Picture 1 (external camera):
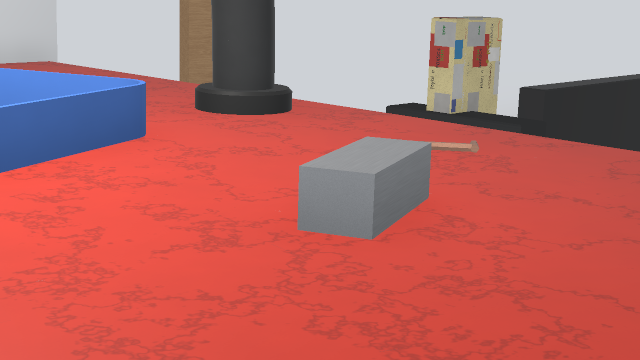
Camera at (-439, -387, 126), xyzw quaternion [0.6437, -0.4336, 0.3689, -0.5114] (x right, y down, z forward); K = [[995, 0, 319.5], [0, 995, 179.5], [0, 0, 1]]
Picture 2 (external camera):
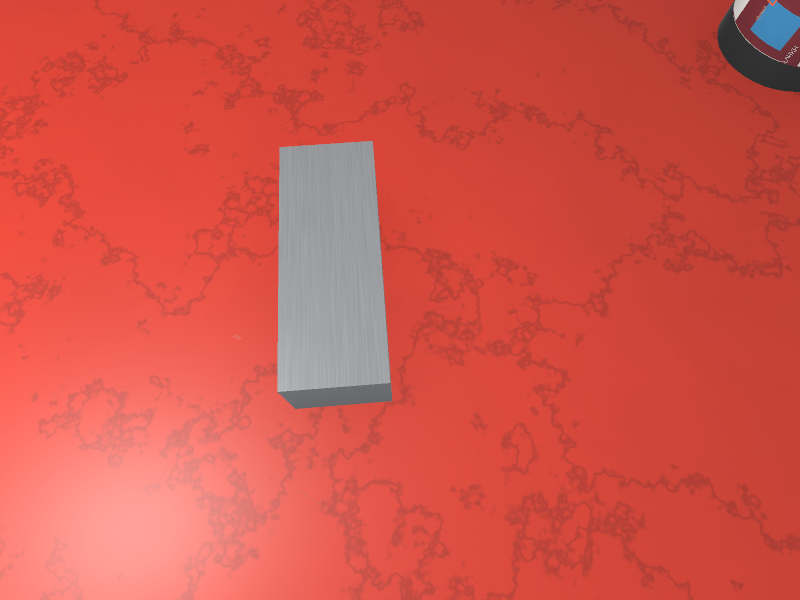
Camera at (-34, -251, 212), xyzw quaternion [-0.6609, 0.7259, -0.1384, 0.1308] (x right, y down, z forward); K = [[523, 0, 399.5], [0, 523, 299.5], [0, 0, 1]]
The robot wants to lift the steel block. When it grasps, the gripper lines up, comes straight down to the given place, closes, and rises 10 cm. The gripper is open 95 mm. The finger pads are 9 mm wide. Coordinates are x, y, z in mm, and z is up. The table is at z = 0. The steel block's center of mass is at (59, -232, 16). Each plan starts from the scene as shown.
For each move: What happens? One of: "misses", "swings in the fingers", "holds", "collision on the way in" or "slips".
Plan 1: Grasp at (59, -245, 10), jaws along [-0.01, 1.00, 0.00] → holds
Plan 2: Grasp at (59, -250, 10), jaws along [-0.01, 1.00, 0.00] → holds
